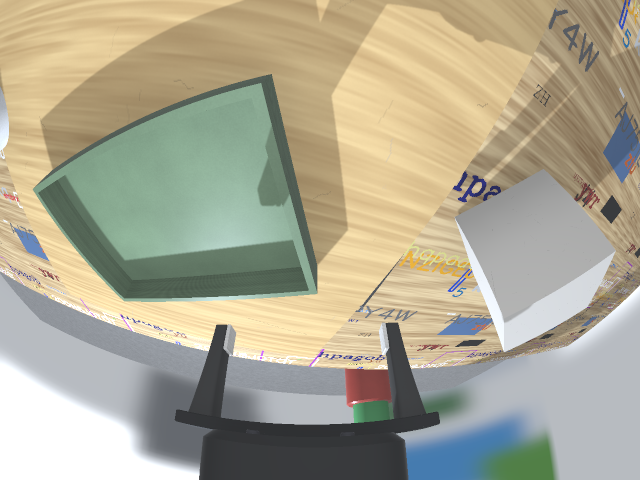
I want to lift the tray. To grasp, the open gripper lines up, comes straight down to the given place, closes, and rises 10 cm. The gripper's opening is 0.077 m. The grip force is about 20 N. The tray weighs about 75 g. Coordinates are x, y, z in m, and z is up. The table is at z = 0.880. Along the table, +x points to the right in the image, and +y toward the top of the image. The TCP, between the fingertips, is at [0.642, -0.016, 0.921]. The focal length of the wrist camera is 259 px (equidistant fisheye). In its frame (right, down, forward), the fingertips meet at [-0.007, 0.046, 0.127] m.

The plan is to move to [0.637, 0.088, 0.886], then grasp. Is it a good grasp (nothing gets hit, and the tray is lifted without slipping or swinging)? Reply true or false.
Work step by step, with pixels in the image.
Open fingertips: [184, 105] and [390, 89]
Their height above the table: 0.006 m
Way in: a finger hits the tray at [164, 113].
Answer: false
